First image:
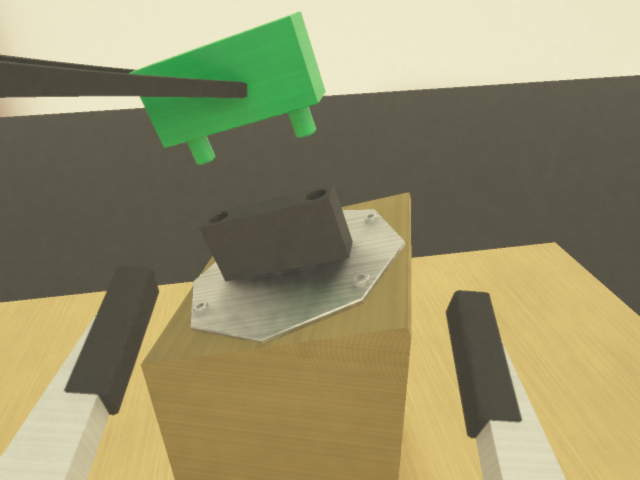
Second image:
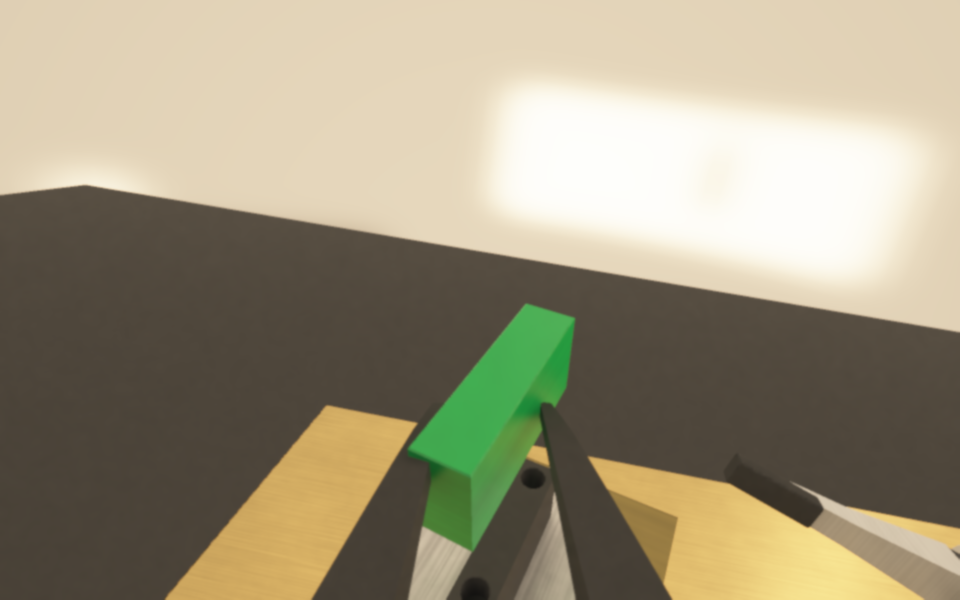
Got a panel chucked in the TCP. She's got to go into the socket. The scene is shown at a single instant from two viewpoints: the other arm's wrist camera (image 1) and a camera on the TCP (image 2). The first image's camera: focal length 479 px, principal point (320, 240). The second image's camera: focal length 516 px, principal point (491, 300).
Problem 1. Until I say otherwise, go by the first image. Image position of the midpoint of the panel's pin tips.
(254, 147)
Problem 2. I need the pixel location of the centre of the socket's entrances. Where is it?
(265, 206)
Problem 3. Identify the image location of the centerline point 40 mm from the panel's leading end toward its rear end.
(213, 44)
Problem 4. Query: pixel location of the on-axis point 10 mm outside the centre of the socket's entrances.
(256, 184)
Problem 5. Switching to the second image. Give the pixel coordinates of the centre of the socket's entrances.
(506, 529)
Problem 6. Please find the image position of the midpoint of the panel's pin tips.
(500, 471)
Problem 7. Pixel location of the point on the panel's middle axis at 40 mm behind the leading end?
(503, 375)
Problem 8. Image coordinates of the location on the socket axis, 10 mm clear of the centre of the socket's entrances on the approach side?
(507, 511)
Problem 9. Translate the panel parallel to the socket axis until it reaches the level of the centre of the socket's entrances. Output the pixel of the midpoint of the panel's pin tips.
(499, 515)
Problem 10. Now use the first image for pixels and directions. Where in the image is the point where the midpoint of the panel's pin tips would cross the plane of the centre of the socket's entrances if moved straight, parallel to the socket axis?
(275, 199)
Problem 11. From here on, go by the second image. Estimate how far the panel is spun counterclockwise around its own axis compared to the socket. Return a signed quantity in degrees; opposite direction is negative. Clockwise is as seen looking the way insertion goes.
-1
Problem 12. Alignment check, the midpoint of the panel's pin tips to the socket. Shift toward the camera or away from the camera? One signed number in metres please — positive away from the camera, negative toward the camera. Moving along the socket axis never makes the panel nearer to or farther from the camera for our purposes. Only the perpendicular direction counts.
-0.005
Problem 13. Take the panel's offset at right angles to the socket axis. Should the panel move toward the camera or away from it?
toward
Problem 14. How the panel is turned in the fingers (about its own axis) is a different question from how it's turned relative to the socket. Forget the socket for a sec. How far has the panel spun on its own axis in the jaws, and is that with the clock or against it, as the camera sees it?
27 degrees with the clock
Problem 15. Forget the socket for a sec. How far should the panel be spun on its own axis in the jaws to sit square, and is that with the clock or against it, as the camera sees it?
27 degrees against the clock
